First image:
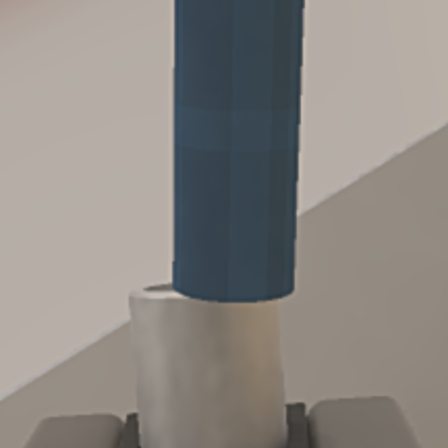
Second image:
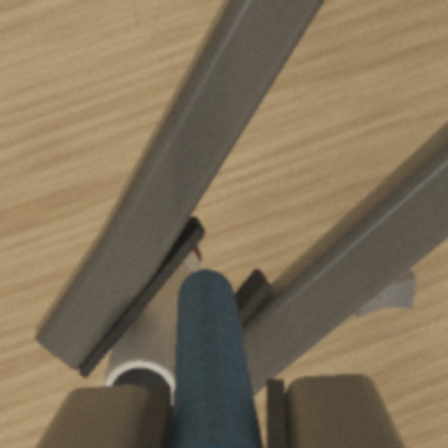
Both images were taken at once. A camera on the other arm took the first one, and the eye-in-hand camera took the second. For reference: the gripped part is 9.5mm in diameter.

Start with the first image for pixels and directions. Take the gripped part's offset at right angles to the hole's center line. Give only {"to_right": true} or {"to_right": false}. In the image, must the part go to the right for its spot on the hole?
{"to_right": false}
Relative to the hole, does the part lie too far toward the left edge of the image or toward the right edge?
It lies too far toward the right edge.
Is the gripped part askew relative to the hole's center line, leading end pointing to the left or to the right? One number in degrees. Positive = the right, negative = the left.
-5
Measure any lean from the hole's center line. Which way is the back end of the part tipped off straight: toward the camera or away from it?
The back end is tipped toward the camera.
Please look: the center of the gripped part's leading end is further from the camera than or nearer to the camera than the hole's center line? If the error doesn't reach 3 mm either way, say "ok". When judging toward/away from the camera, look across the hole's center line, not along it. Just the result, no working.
nearer
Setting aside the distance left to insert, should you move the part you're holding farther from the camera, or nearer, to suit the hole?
Farther
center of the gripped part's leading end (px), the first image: (233, 287)
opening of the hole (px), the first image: (202, 285)
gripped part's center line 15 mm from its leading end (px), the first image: (237, 88)
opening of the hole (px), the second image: (140, 396)
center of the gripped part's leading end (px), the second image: (206, 297)
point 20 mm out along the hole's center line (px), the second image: (133, 444)
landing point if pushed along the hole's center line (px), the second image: (206, 294)
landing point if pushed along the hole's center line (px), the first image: (234, 306)
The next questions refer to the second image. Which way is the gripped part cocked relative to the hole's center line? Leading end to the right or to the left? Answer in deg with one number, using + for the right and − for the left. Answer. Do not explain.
-1
